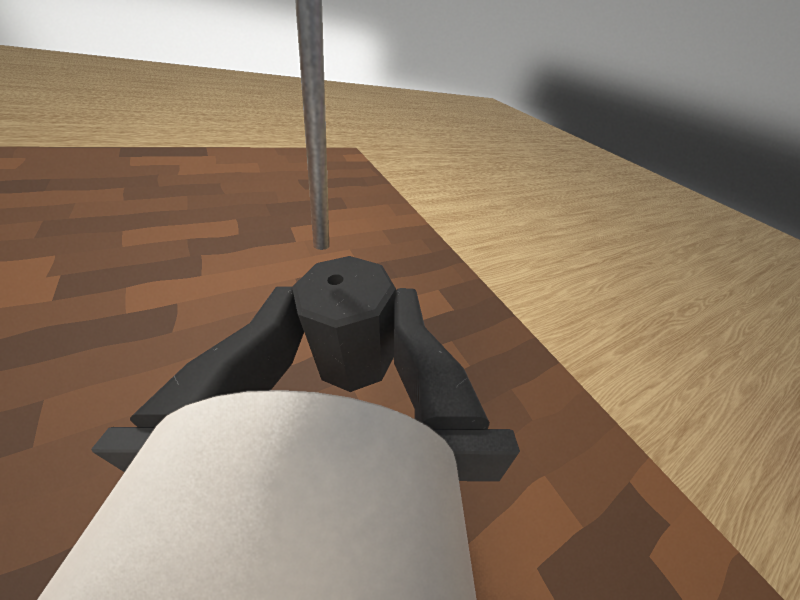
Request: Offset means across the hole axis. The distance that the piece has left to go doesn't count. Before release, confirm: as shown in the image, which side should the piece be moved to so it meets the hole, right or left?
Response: Right
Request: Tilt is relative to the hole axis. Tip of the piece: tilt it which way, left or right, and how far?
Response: 8° to the right
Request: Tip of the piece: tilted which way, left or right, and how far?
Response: 8° to the left
